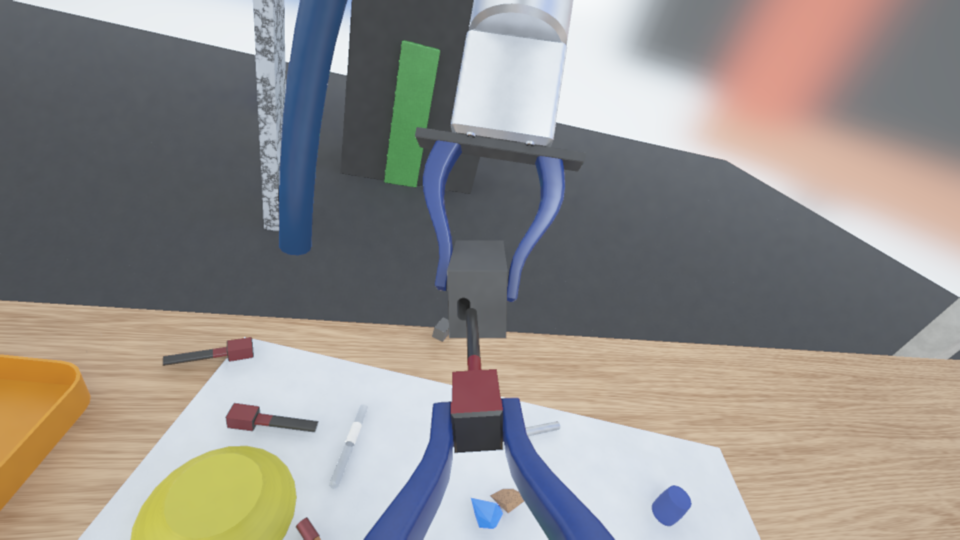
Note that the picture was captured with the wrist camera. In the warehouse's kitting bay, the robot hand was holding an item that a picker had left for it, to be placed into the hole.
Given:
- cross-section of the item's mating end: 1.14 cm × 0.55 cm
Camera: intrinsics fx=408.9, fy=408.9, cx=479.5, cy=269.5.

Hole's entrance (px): [463, 309]
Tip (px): [471, 318]
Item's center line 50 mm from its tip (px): [475, 381]
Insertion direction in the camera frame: [0.02, -0.32, 0.95]
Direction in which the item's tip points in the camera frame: [-0.04, -0.36, 0.93]
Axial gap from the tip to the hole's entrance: 11.6 mm
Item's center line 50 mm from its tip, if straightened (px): [466, 376]
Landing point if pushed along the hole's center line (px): [472, 308]
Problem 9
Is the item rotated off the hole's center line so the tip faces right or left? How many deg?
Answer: Left, 4 degrees
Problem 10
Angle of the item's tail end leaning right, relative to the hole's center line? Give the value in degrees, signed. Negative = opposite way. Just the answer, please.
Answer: 4
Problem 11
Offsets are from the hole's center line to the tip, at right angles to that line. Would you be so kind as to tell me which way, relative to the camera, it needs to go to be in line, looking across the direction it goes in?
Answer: Away from the camera
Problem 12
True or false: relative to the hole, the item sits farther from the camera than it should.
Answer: False
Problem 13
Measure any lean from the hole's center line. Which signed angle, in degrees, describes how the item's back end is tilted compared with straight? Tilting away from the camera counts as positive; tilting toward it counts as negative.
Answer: +2°
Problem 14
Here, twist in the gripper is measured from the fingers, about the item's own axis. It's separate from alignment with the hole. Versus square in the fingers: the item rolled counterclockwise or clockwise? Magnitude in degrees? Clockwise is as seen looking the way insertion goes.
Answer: 0 degrees
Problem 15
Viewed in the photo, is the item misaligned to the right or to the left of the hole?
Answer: Right
